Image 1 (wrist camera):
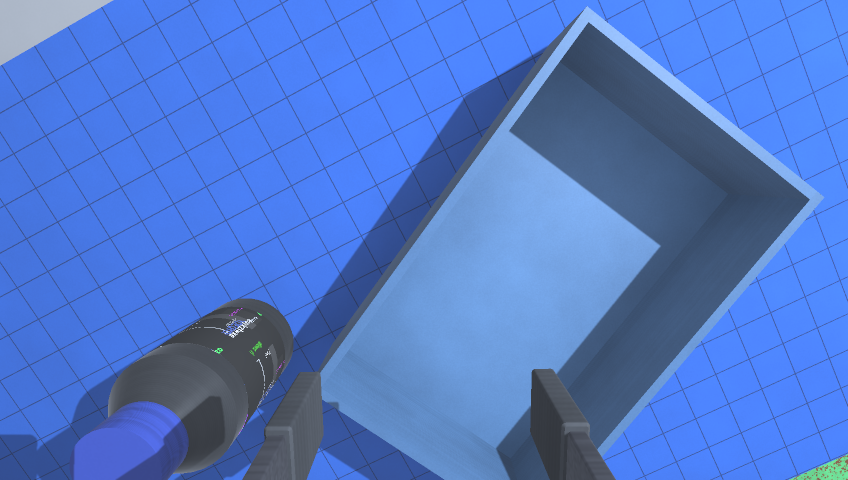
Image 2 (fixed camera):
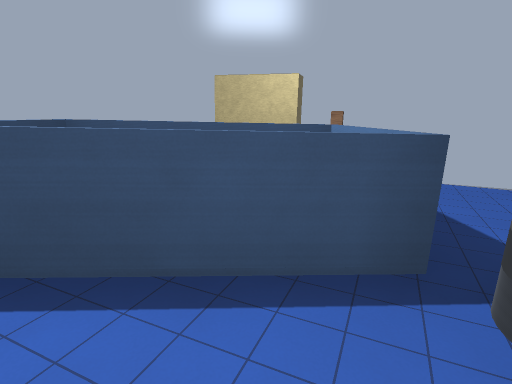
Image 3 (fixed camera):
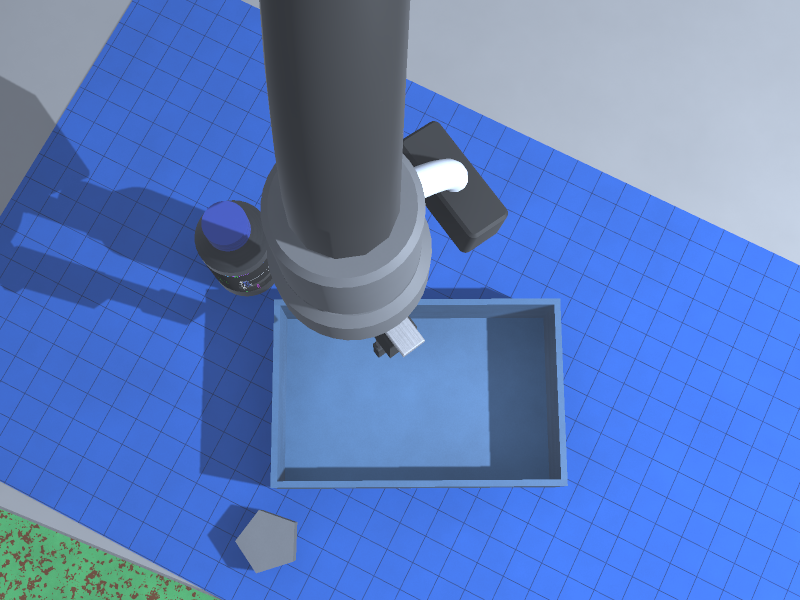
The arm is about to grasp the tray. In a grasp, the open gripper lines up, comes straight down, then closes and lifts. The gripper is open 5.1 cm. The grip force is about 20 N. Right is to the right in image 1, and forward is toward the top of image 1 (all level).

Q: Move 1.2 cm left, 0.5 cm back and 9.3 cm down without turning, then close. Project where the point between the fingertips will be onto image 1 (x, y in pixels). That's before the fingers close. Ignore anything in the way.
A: [399, 306]

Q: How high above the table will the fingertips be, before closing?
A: 3.0 cm

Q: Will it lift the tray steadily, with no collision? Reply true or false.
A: true

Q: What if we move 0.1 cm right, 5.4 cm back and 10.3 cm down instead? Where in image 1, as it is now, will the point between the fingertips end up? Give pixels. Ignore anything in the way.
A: [426, 396]

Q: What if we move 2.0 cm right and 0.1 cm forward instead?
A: [506, 400]
